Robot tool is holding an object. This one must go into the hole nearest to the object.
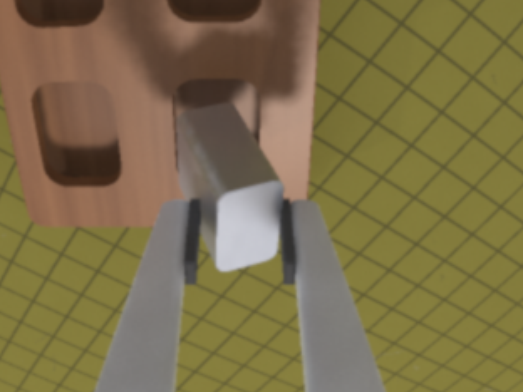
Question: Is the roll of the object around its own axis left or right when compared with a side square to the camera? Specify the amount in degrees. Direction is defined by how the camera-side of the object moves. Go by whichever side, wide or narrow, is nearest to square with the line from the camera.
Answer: 20° right
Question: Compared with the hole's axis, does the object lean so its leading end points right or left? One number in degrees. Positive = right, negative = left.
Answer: -21
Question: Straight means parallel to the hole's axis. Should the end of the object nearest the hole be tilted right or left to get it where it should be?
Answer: right
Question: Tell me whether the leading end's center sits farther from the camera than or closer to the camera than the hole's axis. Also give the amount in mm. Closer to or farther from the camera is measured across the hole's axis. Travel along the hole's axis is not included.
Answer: 3 mm closer
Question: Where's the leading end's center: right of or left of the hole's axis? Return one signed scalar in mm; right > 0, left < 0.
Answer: -3
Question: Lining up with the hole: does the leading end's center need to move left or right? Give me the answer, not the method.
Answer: Right
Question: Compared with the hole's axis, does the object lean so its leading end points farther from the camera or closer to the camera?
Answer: Closer
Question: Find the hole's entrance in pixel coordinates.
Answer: (217, 135)
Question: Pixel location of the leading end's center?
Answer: (206, 147)
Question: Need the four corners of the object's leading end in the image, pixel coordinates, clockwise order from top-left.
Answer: (175, 112), (236, 99), (233, 178), (178, 191)
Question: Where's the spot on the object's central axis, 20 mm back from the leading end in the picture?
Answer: (233, 198)
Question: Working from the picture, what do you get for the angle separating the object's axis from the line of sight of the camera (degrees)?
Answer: 44
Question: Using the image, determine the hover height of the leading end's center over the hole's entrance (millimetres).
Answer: 11
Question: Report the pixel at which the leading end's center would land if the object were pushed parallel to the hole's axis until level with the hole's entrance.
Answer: (208, 126)
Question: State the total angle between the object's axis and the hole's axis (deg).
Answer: 23
